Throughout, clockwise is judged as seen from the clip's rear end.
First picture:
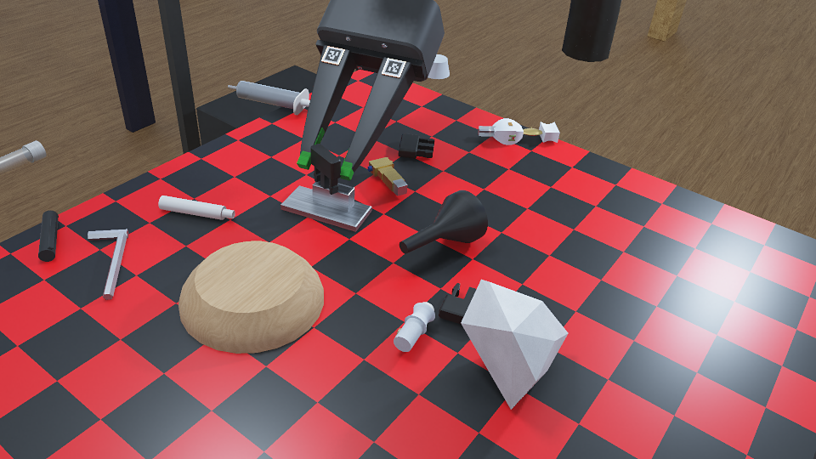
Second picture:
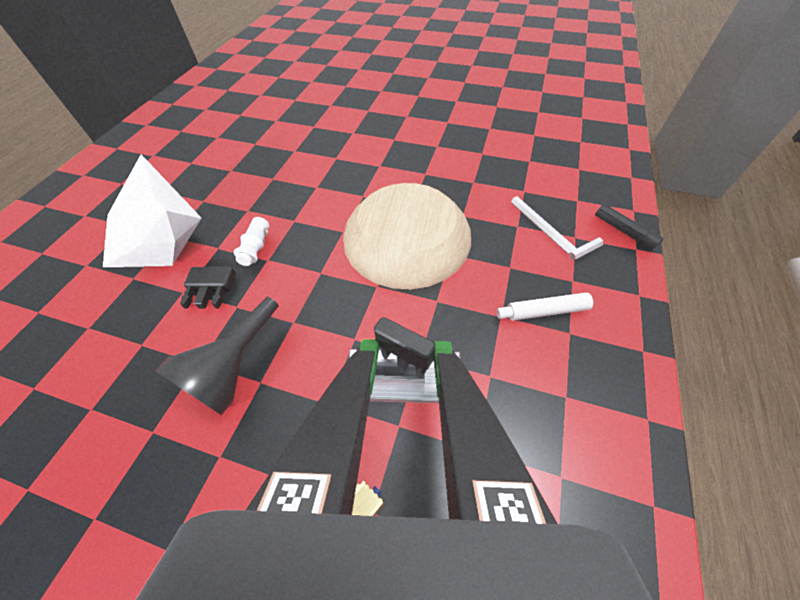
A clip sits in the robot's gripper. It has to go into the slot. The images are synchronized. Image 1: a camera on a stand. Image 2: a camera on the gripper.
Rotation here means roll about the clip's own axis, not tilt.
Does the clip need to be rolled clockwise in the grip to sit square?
no

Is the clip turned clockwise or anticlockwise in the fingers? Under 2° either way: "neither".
clockwise
